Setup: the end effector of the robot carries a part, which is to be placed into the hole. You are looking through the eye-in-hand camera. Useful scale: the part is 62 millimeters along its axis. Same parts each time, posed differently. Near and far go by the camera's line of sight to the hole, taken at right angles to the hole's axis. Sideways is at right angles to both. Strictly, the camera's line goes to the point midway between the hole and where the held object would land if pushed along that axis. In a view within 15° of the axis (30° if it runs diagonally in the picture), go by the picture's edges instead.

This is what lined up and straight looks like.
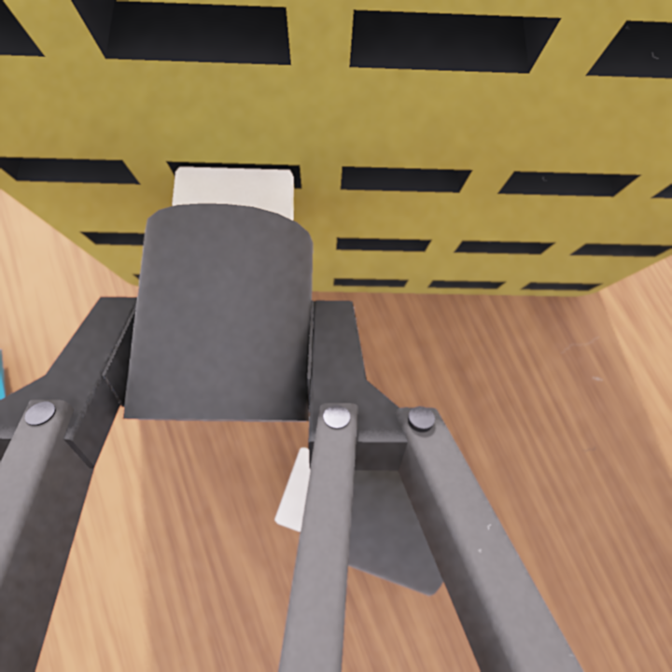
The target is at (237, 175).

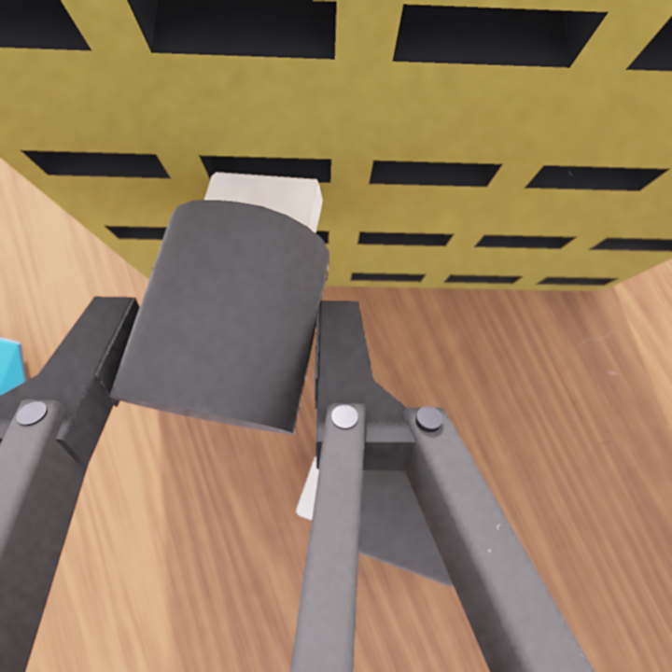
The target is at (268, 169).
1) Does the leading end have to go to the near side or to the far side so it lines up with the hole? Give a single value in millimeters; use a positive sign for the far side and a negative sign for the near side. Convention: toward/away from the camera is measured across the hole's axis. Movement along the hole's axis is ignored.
-2.4
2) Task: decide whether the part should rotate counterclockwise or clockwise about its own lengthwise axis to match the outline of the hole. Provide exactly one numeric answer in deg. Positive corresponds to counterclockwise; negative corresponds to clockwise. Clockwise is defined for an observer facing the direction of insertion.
-9
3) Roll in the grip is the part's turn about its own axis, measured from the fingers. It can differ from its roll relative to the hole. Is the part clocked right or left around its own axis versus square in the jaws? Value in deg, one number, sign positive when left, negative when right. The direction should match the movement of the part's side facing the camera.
9
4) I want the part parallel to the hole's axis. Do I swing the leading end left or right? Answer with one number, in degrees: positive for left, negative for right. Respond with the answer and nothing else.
10
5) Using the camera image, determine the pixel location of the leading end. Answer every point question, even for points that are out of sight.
(268, 184)
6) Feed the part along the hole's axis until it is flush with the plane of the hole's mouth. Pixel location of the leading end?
(269, 175)

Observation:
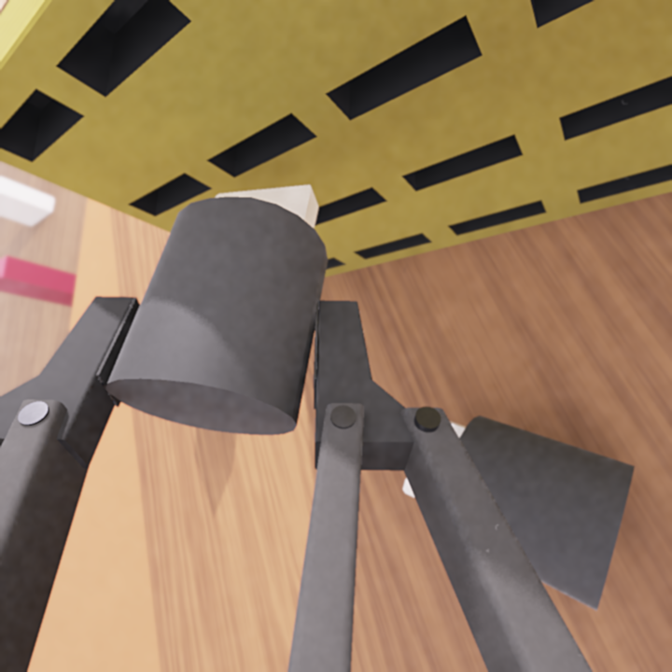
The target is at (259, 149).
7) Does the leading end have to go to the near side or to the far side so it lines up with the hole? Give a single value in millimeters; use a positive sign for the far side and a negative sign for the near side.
-2.6
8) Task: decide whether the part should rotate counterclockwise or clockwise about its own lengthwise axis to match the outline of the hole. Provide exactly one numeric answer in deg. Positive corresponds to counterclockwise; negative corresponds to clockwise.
20
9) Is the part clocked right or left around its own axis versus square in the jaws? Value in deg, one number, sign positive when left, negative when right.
16
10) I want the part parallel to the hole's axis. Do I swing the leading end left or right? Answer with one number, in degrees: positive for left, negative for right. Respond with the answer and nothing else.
10
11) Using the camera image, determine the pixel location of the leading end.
(267, 198)
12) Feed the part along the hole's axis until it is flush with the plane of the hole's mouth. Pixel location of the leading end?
(269, 156)

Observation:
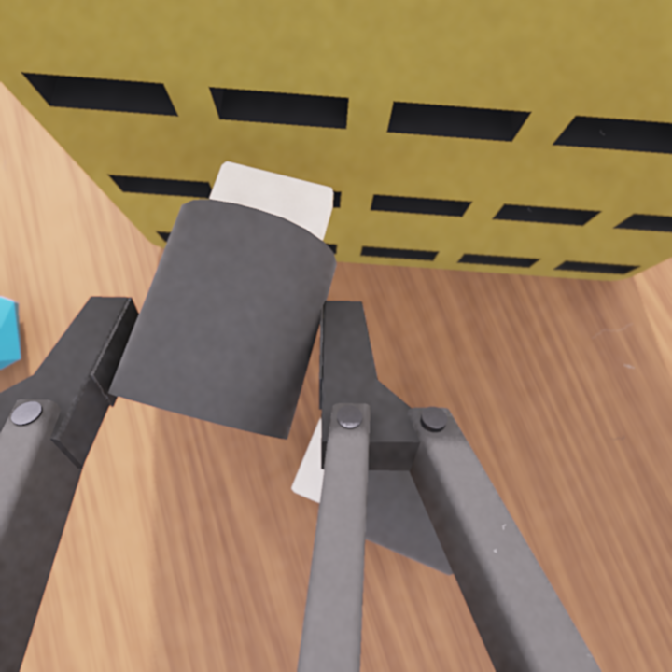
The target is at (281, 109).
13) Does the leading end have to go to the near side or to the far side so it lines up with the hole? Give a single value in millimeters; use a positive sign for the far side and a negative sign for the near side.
-9.0
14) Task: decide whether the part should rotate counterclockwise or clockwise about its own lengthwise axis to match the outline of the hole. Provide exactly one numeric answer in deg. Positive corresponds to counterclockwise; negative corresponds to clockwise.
0
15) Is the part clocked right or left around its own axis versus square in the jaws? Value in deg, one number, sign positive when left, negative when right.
0
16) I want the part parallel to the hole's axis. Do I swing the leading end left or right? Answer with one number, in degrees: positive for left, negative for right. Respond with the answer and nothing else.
11
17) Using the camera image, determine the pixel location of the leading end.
(280, 182)
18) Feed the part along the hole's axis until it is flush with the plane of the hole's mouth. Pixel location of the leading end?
(285, 135)

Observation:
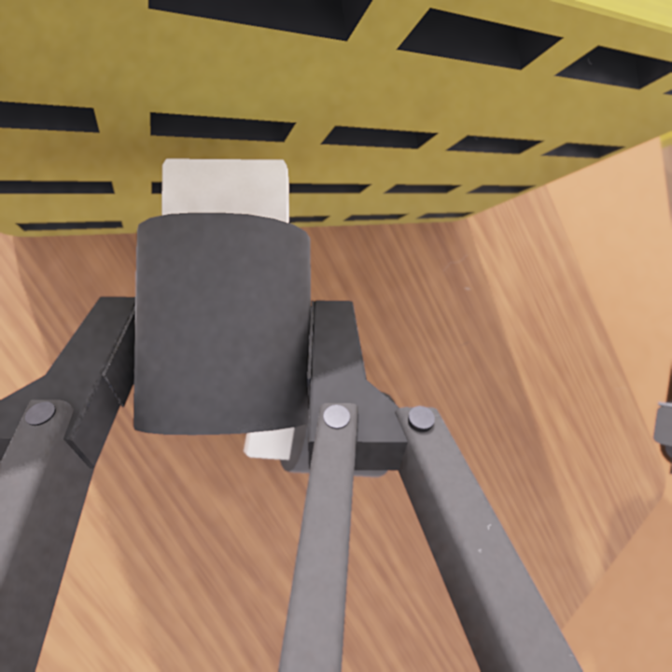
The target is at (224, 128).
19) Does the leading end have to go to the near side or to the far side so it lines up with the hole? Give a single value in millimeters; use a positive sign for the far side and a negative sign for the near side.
-2.3
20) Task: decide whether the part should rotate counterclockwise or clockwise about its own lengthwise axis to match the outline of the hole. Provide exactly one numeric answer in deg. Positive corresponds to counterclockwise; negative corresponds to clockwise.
-21
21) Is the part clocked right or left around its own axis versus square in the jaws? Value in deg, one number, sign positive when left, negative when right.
-1
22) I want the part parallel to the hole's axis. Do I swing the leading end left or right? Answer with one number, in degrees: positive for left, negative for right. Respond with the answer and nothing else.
8
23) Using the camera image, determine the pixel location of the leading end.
(228, 165)
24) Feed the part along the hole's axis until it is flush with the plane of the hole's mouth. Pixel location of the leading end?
(223, 133)

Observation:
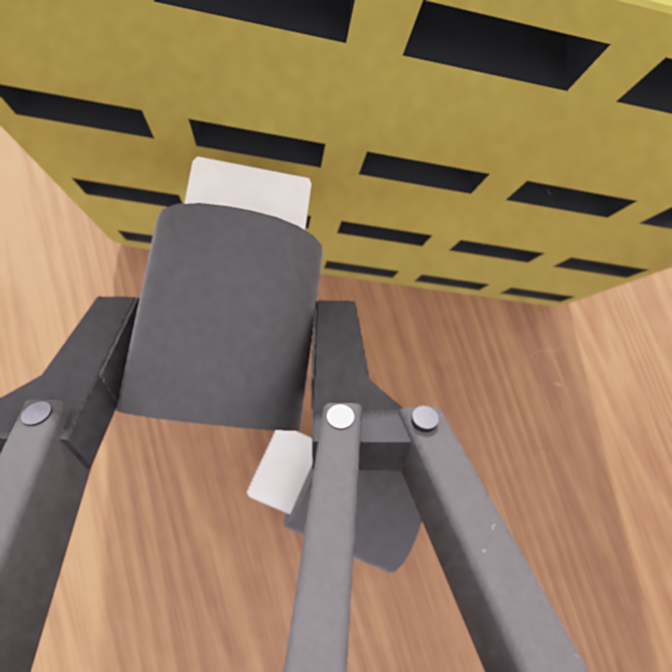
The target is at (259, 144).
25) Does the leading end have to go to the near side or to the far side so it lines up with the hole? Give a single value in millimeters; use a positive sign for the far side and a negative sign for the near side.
-2.3
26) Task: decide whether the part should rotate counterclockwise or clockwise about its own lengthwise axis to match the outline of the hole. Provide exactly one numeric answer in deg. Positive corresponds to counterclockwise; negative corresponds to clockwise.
0
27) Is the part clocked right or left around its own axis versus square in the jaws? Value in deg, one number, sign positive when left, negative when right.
-7
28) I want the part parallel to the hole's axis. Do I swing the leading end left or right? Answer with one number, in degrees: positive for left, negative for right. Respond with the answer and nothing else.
1
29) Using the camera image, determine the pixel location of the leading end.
(254, 174)
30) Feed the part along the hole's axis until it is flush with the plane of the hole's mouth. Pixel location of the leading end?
(258, 150)

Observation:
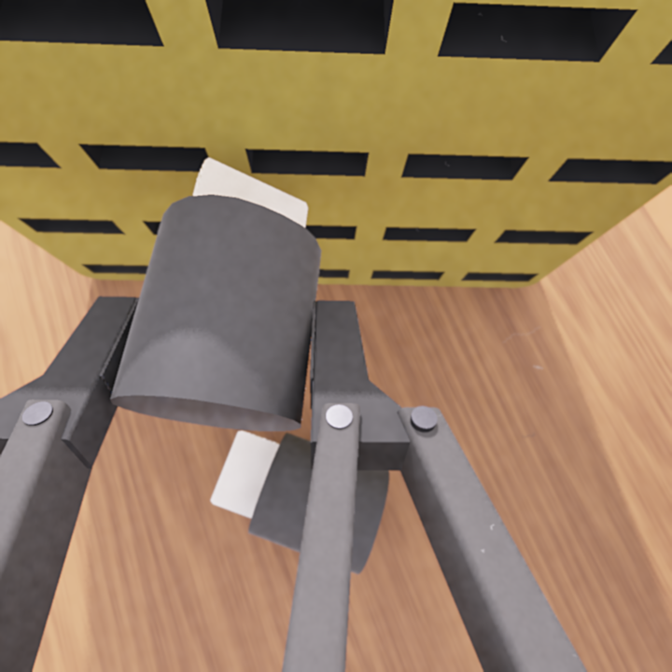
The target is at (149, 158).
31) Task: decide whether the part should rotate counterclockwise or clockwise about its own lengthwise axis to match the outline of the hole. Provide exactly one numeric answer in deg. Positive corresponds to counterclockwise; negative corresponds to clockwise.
30
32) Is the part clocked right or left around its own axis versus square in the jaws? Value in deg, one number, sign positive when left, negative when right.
-30
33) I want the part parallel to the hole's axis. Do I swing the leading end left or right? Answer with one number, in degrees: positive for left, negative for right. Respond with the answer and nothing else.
7
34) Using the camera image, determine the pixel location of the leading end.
(255, 188)
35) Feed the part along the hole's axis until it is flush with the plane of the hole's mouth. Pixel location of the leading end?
(257, 161)

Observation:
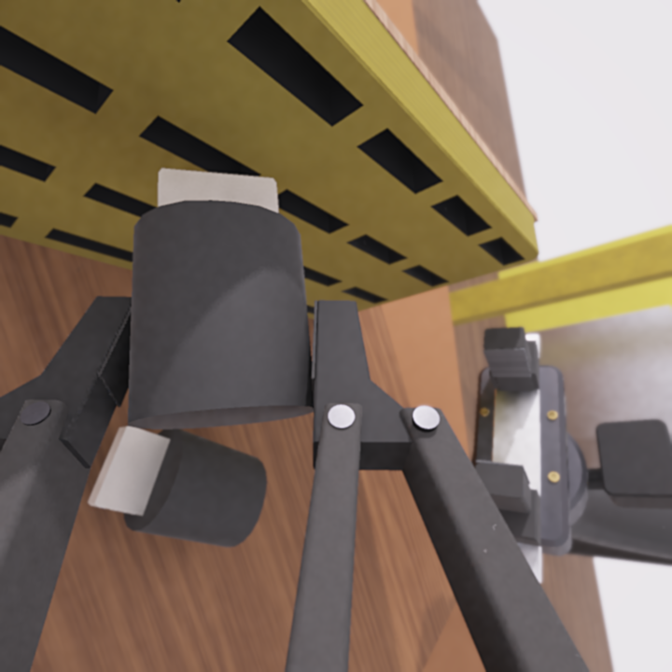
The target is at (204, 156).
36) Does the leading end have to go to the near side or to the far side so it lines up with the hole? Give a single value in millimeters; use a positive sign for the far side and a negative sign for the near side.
7.8
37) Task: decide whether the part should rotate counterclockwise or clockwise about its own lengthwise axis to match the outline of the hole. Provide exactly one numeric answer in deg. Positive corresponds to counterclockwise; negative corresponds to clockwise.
-33
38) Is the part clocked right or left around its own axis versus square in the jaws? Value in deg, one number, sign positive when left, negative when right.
-14
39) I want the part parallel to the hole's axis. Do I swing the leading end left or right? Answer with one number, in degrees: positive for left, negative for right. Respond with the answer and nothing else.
-3
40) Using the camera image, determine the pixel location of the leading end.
(219, 181)
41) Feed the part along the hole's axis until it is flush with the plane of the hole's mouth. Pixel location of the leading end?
(220, 140)
